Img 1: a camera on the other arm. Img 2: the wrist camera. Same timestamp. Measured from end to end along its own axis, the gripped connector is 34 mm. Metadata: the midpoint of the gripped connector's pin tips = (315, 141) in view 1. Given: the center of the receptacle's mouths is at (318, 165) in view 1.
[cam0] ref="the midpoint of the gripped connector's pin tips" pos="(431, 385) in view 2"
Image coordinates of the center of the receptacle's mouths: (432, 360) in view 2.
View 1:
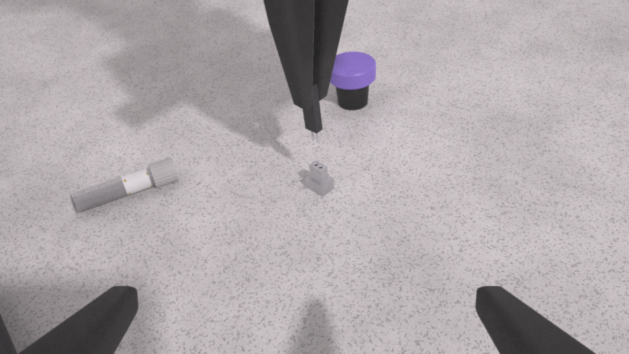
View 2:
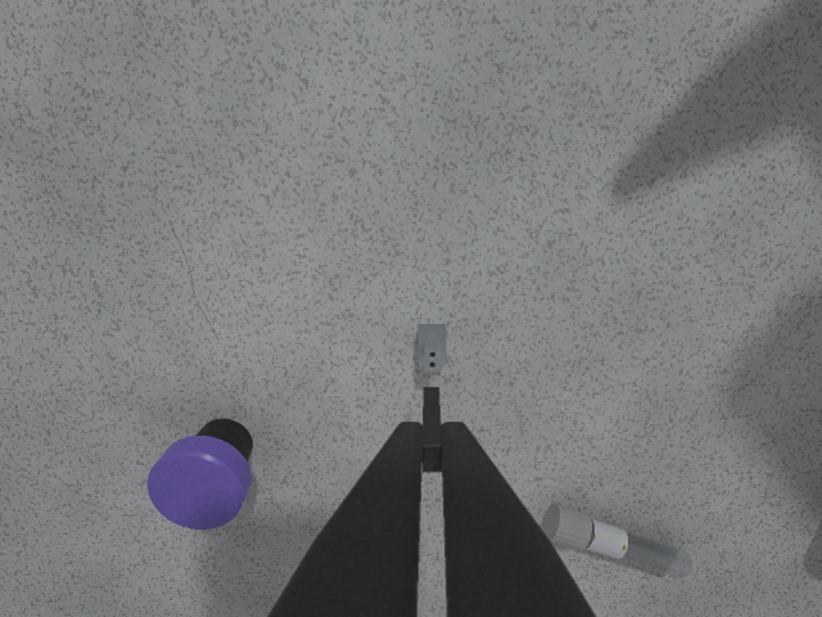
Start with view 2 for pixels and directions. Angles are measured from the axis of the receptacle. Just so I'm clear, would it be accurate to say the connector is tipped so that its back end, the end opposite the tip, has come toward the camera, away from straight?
No
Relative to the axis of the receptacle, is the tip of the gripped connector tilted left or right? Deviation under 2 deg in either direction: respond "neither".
neither
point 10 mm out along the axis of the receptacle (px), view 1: (316, 151)
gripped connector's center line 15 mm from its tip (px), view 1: (312, 116)
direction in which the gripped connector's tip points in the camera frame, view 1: [0.12, 0.77, 0.63]
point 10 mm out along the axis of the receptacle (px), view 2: (432, 374)
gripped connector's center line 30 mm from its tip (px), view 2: (431, 448)
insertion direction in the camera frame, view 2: [0.00, -0.35, 0.94]
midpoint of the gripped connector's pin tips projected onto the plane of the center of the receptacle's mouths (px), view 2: (431, 362)
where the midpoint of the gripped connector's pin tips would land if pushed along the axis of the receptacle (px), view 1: (317, 165)
